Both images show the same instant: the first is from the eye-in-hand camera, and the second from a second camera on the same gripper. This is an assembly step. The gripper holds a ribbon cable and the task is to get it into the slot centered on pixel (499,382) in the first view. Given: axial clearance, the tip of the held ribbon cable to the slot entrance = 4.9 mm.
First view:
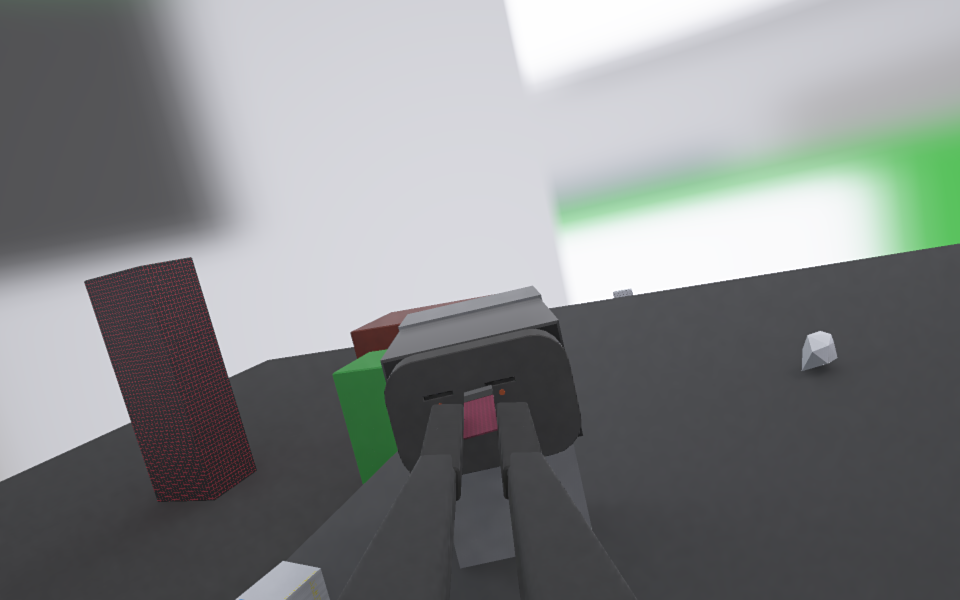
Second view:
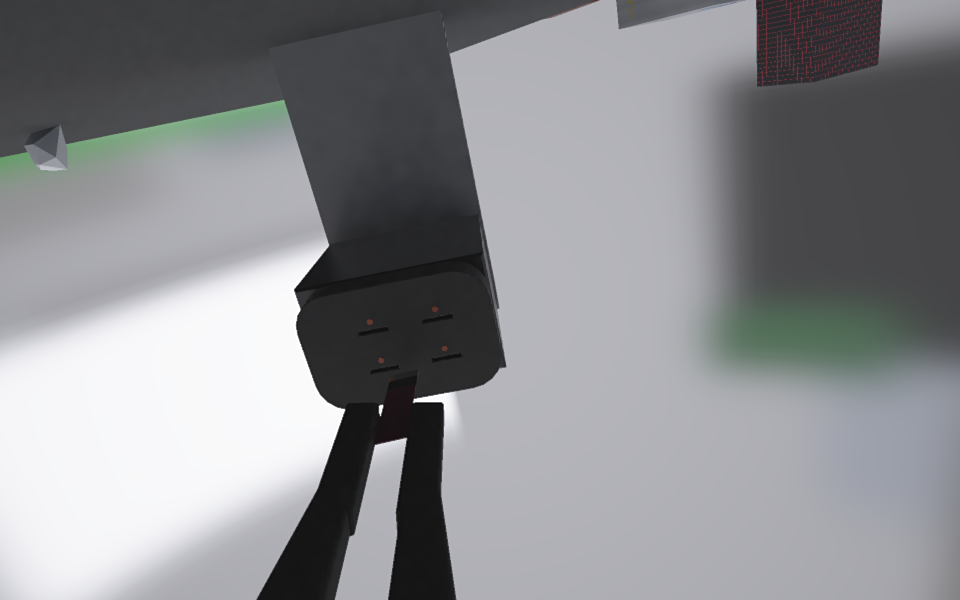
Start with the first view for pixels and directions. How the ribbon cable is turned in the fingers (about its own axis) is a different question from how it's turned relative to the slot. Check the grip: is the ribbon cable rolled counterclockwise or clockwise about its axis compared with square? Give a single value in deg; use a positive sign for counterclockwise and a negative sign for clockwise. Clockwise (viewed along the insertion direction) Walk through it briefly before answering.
Across its tip, its midline runs from (464, 393) to (491, 385)
Square in the fingers, that would run from (463, 390) to (492, 389)
So it's rolled about 15° counterclockwise
Answer: 15

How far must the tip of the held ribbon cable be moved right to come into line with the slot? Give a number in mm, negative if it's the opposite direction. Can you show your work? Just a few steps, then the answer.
Tip at (478, 389), slot at (499, 382)
Gap along the axis ≈ 4.9 mm
Pushed straight in, it lands at (477, 385)
Its miss has a component of 22.1 px left
Scale that way ≈ 2.82 px/mm
Offset = 22.1 / 2.82 = 7.8 mm
Answer: 7.8
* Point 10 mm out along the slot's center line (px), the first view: (501, 390)
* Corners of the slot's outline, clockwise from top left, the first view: (485, 383), (513, 377), (514, 380), (485, 387)
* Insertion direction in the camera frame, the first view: [0.00, -0.14, 0.99]
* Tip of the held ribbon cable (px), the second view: (405, 373)
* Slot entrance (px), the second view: (384, 369)
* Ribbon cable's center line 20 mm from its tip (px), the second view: (398, 404)
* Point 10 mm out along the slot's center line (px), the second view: (380, 384)
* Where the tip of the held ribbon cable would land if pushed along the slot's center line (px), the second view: (406, 366)

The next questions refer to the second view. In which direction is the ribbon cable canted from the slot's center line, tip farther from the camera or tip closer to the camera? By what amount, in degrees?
0°
